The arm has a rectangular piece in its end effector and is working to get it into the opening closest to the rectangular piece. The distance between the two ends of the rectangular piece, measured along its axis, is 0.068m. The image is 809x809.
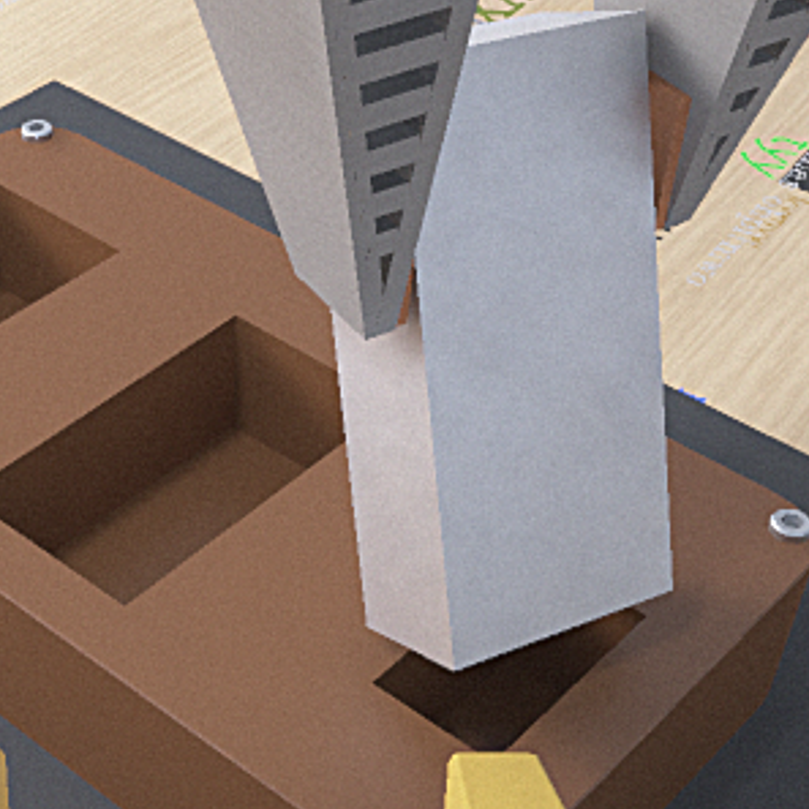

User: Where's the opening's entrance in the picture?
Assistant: [511, 648]

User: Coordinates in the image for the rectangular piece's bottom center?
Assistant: [518, 608]

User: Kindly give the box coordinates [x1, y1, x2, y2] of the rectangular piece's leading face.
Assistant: [367, 553, 672, 671]

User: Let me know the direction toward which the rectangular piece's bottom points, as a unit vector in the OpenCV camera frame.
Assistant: [0.14, 0.93, 0.34]

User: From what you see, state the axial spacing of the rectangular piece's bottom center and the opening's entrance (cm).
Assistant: 0.72

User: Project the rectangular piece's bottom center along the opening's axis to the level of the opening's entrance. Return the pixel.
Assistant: [511, 648]

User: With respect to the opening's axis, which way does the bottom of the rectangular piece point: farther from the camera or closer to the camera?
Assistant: Closer

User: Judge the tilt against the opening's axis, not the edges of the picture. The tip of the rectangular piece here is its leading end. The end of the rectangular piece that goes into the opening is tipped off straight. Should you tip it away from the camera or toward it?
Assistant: away

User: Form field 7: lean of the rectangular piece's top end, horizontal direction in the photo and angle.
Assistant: Left, 14°

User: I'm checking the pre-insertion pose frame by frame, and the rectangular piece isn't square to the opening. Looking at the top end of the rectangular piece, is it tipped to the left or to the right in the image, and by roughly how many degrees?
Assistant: To the left, about 14°

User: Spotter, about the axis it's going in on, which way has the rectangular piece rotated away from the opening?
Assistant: Clockwise

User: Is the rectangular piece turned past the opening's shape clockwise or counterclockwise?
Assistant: clockwise
